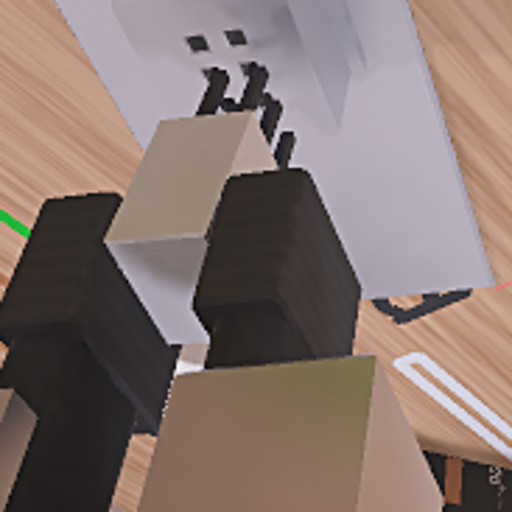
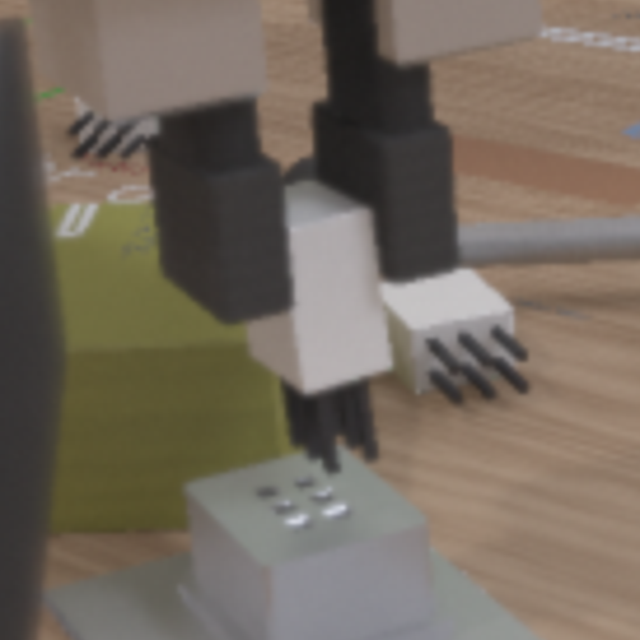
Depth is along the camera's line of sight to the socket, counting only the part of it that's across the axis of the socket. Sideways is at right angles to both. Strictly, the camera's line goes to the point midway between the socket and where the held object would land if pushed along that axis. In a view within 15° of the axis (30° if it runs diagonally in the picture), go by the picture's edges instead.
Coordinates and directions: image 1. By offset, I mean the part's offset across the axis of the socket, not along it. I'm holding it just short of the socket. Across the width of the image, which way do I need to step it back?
To the left.
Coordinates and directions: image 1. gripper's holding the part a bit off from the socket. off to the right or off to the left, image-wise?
to the right
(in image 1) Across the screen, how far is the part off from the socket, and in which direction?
4 mm to the right
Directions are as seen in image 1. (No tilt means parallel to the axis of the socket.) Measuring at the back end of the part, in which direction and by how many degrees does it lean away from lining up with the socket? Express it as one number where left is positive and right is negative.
+4°
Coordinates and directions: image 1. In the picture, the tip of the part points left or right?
right
